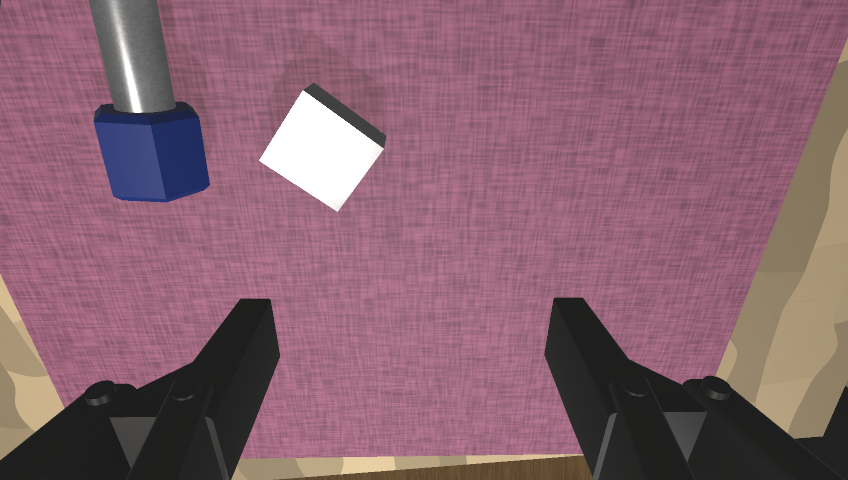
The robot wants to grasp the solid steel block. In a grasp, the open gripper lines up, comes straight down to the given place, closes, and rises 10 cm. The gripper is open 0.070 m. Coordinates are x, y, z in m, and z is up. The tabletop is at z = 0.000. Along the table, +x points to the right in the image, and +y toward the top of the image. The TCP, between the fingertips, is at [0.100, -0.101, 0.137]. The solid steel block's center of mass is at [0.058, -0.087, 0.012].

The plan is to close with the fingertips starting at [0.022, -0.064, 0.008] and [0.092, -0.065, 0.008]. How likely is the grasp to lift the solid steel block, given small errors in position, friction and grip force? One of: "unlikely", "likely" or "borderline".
unlikely
